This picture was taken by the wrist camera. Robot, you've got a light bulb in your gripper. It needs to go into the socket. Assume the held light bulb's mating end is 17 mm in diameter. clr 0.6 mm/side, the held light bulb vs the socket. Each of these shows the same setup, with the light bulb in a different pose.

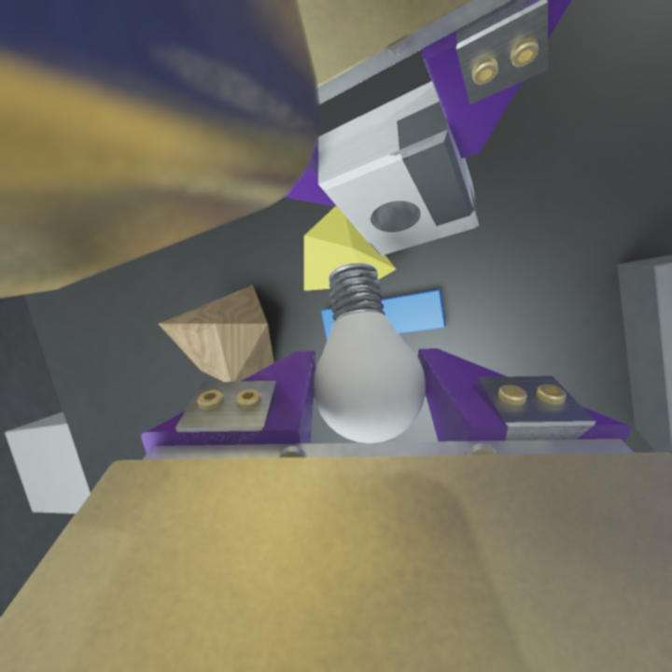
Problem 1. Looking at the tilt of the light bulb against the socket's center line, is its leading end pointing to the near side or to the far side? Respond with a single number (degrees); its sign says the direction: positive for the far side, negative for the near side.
-1
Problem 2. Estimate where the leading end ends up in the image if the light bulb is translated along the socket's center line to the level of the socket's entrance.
(350, 210)
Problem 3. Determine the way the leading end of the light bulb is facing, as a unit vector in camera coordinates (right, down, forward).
[-0.11, -0.94, 0.31]

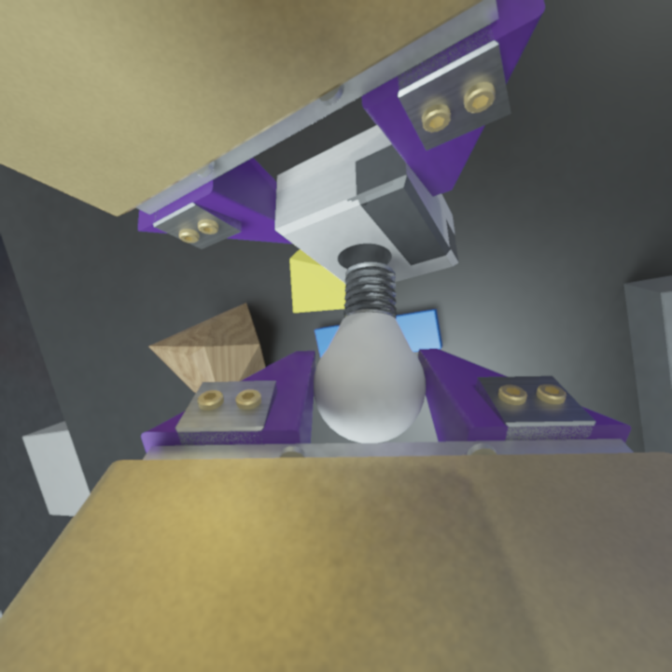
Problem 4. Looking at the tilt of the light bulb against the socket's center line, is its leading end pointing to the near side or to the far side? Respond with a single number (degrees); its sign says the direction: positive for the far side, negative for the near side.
-1
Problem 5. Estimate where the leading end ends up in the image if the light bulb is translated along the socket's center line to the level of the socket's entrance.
(369, 258)
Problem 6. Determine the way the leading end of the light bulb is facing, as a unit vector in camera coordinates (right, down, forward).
[0.04, -0.95, 0.30]

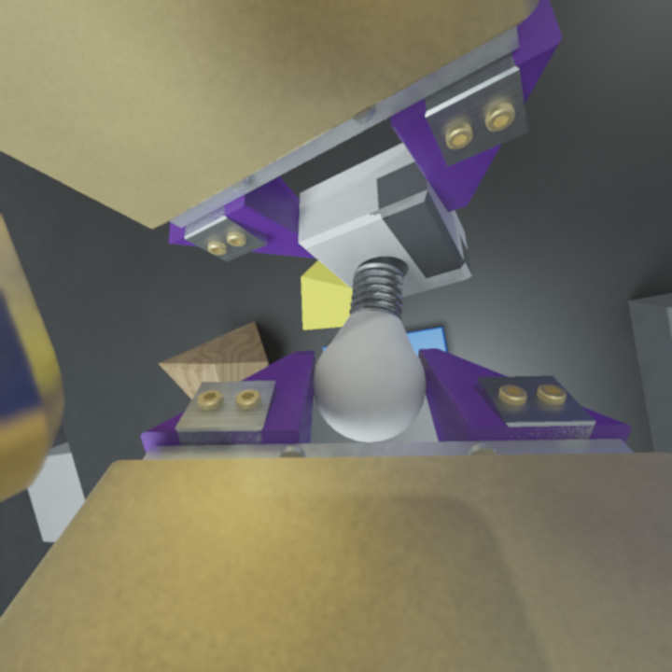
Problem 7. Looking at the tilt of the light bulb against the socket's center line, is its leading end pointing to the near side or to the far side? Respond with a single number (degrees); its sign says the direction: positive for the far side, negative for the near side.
0
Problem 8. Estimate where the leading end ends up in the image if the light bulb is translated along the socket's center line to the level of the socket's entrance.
(377, 265)
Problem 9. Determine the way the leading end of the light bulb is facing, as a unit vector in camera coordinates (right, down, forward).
[0.12, -0.93, 0.35]

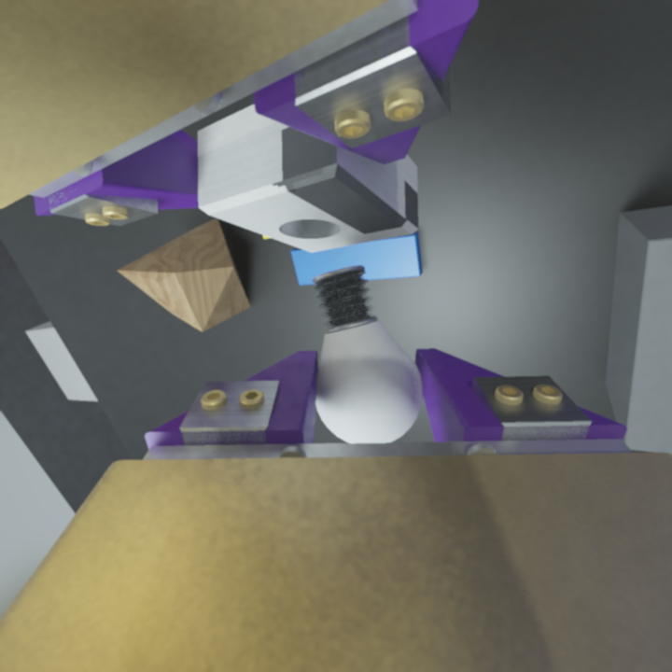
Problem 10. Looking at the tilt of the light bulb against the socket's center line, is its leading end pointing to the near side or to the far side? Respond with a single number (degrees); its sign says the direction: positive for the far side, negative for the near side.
-4
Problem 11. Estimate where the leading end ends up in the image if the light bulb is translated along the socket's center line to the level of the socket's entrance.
(337, 232)
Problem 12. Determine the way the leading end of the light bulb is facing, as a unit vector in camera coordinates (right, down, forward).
[-0.25, -0.97, -0.06]

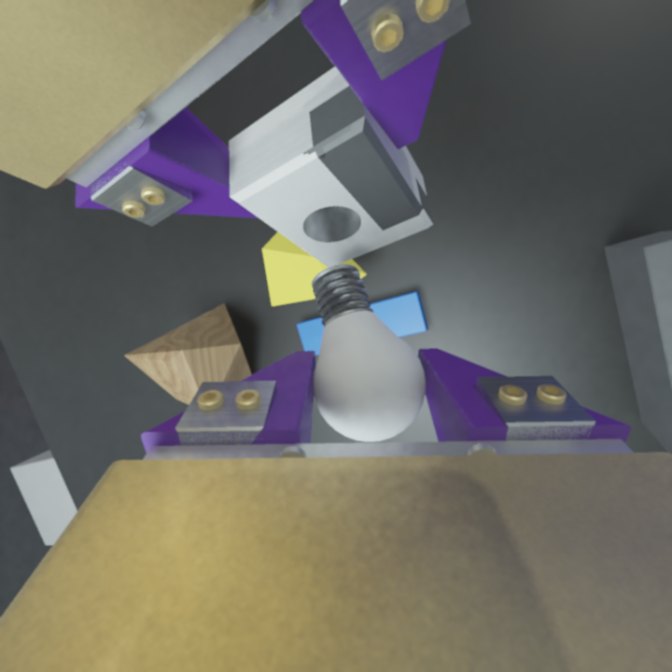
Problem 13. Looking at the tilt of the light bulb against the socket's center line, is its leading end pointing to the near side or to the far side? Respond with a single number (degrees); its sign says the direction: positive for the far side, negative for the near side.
0
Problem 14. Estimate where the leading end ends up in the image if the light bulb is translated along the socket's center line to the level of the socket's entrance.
(331, 247)
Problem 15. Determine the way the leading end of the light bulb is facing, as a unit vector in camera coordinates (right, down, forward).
[-0.27, -0.91, 0.32]

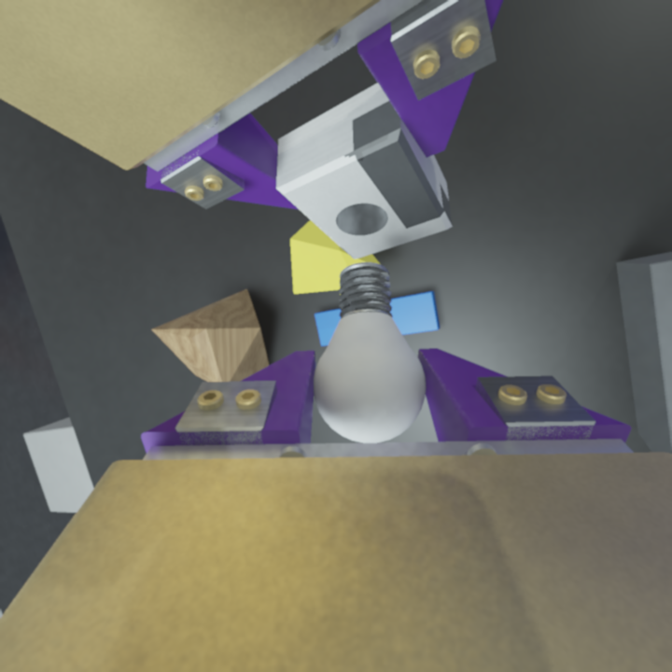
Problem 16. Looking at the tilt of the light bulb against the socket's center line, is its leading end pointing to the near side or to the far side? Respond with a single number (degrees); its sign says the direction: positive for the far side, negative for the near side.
0
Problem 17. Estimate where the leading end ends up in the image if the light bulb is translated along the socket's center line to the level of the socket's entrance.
(361, 220)
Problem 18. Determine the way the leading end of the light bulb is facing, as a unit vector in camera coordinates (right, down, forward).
[-0.01, -0.95, 0.32]

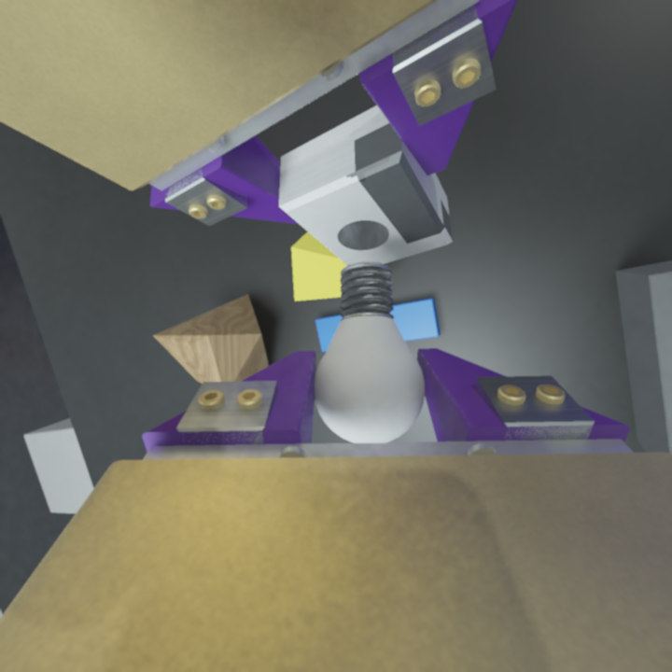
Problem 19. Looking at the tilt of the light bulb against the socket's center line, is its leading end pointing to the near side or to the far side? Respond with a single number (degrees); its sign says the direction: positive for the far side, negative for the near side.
-7
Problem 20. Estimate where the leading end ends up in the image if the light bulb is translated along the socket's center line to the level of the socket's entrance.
(363, 225)
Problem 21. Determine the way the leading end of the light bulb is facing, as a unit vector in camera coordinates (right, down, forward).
[-0.01, -0.98, 0.20]

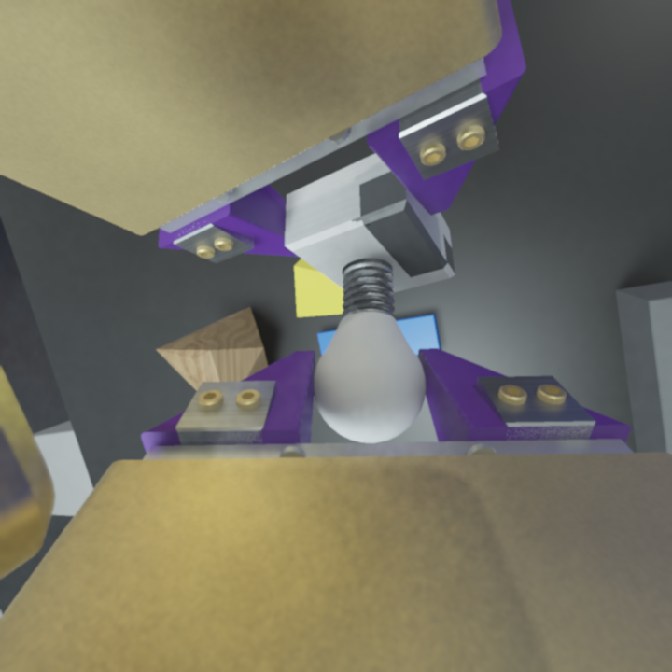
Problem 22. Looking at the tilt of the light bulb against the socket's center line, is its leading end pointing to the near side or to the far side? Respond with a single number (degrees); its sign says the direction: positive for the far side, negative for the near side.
1
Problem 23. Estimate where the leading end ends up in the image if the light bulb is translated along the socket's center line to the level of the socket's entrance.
(367, 259)
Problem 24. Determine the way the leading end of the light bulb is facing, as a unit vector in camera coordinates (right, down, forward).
[0.02, -0.95, 0.33]
